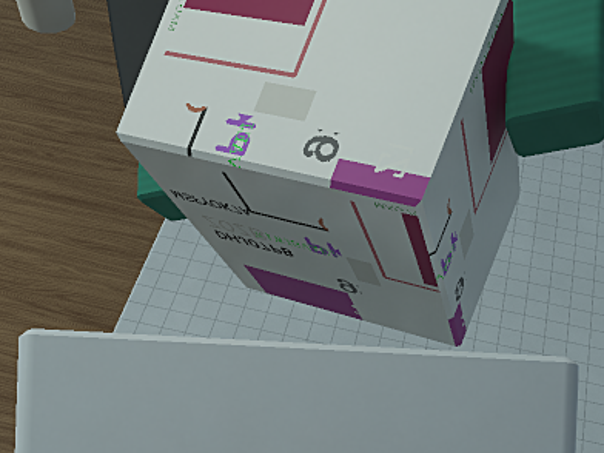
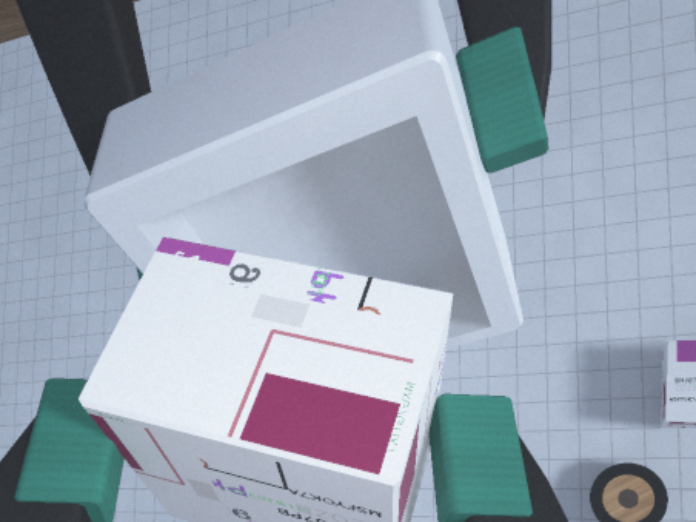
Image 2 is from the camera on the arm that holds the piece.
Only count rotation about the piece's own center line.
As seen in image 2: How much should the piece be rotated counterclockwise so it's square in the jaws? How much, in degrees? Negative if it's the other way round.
-8.9
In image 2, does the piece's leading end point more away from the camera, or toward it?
Away
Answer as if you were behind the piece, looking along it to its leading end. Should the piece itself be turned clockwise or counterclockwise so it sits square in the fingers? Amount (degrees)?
8.9° clockwise
